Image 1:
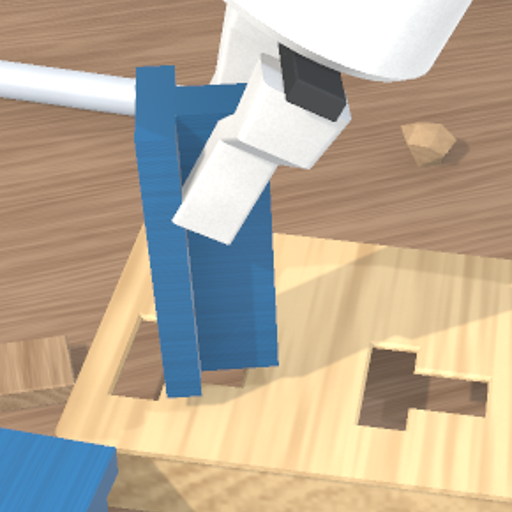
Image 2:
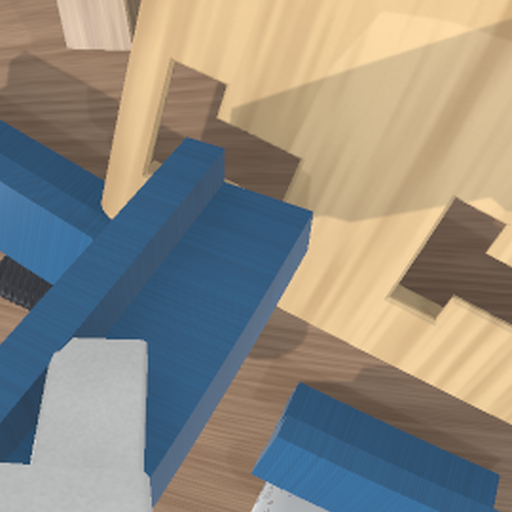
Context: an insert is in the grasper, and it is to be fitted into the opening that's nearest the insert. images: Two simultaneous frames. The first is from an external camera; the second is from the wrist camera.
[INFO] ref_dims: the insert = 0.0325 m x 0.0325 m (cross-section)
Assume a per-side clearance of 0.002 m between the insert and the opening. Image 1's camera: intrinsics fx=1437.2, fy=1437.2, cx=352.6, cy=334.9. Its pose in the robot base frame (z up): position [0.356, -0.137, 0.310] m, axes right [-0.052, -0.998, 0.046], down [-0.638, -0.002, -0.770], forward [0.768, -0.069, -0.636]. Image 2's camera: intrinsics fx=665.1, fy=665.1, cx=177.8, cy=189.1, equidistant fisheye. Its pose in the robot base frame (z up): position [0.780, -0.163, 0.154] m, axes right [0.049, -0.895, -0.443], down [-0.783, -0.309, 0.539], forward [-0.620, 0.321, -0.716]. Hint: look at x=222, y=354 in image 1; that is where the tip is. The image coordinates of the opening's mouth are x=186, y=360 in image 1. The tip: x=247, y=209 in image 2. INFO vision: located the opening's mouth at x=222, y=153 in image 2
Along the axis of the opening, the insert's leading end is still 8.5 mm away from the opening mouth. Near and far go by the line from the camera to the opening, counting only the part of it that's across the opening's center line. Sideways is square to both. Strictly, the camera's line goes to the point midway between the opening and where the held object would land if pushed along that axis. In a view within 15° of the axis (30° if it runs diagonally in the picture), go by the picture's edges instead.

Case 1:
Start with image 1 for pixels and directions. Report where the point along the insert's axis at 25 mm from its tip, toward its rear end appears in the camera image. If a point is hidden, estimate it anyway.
x=216, y=291
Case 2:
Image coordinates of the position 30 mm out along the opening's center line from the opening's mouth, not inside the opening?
x=183, y=280
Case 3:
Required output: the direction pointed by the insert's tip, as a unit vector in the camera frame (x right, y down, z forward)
[0.00, 0.72, 0.69]
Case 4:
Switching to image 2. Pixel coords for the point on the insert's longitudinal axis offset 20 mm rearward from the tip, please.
x=209, y=264
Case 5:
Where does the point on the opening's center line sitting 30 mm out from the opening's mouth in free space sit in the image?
x=167, y=223
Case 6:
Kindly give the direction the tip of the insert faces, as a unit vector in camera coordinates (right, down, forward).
[0.49, -0.58, 0.65]
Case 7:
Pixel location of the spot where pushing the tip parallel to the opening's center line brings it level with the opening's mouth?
x=260, y=190
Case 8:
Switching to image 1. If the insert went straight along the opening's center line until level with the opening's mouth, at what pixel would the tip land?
x=222, y=376
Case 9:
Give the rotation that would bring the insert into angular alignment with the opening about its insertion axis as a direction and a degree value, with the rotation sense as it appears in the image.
clockwise 13 deg
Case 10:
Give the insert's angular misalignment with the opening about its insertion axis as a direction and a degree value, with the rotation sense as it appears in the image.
anticlockwise 13 deg
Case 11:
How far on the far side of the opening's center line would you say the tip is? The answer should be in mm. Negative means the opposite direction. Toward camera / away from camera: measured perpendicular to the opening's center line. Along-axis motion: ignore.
-7.9
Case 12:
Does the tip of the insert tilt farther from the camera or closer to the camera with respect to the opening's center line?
farther
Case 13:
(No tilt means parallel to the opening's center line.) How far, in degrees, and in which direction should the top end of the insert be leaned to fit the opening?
3° to the right
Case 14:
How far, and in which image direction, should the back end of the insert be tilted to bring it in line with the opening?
3° to the right
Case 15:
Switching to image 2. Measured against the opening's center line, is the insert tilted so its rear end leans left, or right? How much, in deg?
1° left
